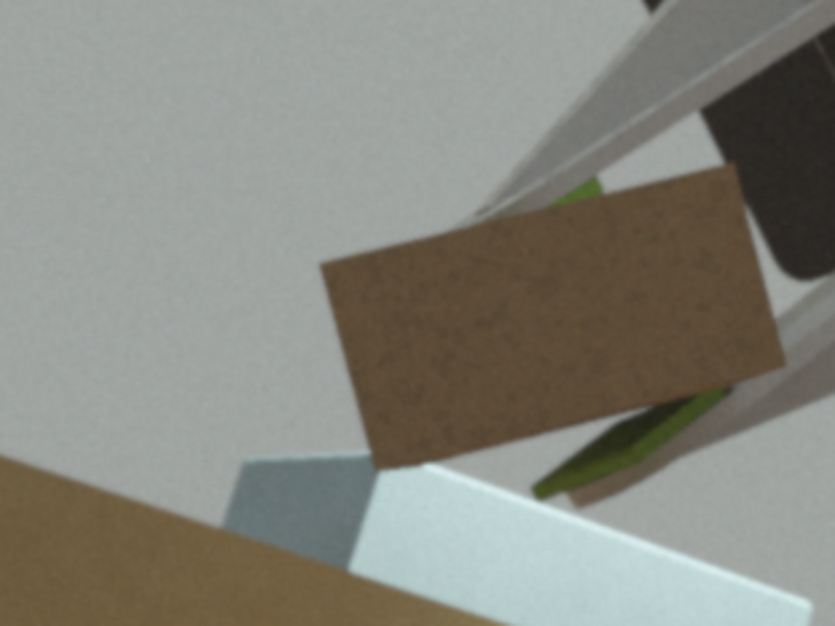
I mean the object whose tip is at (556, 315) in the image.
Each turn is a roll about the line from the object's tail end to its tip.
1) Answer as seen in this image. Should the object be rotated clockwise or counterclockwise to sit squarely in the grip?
counterclockwise
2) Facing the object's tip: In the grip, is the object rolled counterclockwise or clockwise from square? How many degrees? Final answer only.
clockwise, 16.0 degrees
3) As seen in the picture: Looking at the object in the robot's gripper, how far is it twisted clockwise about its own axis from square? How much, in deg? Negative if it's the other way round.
16.0
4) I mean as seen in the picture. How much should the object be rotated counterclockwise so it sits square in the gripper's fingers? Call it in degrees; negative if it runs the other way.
16.0
